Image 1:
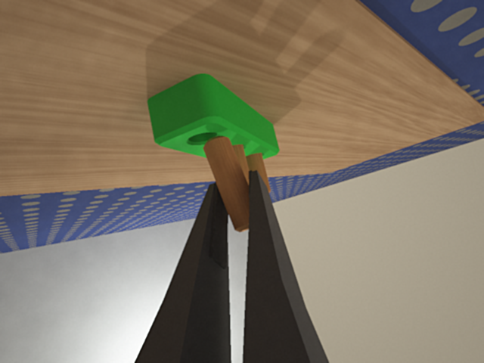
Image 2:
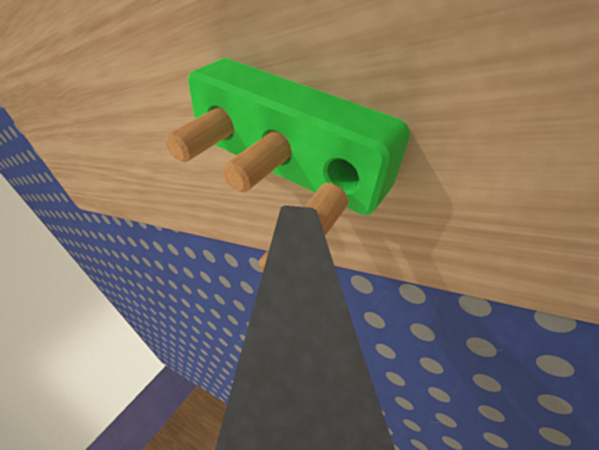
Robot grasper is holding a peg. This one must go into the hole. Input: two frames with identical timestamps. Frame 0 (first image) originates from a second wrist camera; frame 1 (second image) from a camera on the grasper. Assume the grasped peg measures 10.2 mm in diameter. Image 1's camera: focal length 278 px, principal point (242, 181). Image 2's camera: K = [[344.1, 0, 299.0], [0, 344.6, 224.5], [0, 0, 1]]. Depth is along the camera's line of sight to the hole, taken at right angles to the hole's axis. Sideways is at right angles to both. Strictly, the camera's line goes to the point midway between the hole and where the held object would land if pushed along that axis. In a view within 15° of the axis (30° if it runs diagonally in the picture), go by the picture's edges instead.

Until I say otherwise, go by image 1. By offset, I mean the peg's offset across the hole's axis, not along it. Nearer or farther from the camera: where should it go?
farther

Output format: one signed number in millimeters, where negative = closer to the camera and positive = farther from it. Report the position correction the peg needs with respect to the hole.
2.7

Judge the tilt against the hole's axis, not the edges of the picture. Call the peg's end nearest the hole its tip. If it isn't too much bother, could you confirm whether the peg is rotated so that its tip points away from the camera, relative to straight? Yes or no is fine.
Yes

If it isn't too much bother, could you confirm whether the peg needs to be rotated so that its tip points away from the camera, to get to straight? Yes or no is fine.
No

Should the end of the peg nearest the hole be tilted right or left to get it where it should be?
right

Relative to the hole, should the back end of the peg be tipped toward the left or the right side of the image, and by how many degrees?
Toward the left side, 9 degrees

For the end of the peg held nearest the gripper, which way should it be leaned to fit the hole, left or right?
left

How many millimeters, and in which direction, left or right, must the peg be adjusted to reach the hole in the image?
4.1 mm, left
